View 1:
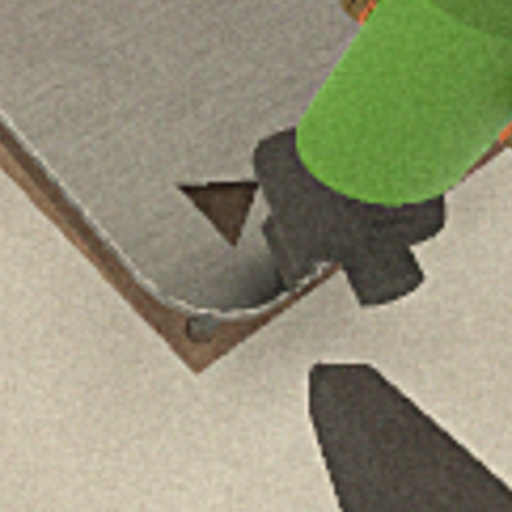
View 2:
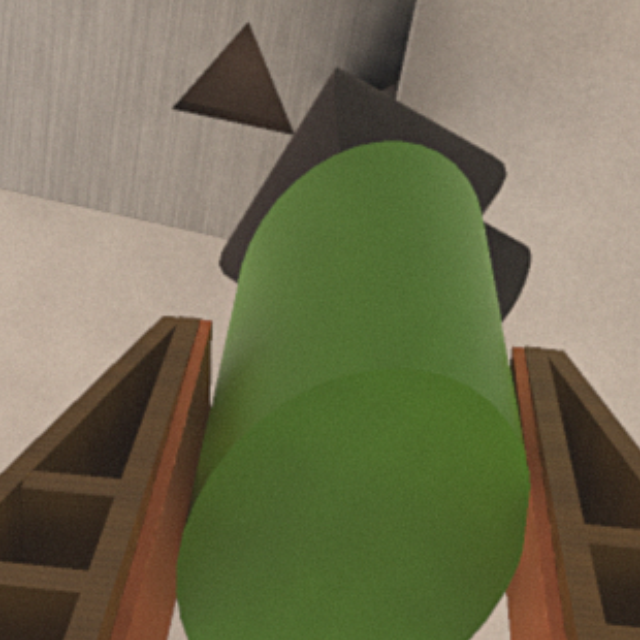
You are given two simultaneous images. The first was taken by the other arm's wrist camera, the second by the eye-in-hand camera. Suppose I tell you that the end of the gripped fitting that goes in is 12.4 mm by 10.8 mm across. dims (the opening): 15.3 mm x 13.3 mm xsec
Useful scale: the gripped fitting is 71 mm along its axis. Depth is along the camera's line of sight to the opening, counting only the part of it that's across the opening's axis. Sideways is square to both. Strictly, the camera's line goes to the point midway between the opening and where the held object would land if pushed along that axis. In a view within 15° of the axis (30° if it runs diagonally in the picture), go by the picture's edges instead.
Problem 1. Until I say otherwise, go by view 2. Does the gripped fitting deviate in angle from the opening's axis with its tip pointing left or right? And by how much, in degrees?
3° left
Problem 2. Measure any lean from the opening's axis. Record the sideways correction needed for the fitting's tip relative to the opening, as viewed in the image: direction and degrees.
Right, 3°
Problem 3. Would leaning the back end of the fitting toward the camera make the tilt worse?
Yes
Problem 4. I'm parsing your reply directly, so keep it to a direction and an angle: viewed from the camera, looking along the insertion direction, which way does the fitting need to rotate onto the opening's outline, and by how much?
counterclockwise 20°
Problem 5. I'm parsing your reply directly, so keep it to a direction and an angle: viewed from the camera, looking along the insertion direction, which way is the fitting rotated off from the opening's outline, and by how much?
clockwise 20°
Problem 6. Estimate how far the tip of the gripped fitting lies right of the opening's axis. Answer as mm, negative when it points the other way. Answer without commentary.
15.3
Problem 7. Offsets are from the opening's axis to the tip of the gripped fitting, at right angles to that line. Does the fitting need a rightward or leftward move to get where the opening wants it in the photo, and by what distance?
Leftward, 15.3 mm
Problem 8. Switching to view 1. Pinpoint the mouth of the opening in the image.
(224, 204)
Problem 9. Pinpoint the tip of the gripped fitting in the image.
(293, 257)
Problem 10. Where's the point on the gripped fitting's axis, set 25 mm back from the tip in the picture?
(355, 178)
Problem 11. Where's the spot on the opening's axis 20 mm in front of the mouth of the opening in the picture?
(249, 140)
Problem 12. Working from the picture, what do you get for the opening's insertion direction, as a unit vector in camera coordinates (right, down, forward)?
[-0.07, 0.58, 0.82]
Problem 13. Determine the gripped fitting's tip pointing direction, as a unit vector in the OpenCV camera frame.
[-0.19, 0.57, 0.80]
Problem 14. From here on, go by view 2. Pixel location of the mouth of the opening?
(237, 89)
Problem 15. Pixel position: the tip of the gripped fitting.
(362, 133)
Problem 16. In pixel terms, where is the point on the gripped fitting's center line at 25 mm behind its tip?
(359, 227)
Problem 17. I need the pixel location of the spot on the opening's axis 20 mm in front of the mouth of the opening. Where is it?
(201, 166)
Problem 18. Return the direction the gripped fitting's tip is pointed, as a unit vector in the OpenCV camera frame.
[0.08, -0.29, 0.95]
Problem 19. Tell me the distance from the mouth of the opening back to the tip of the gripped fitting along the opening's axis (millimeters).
4.7
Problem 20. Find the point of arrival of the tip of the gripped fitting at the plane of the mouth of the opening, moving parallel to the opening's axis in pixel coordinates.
(366, 115)
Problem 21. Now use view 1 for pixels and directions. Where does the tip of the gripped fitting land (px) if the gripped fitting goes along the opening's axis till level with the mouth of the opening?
(286, 270)
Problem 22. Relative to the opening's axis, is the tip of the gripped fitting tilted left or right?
left
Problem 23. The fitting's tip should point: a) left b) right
b
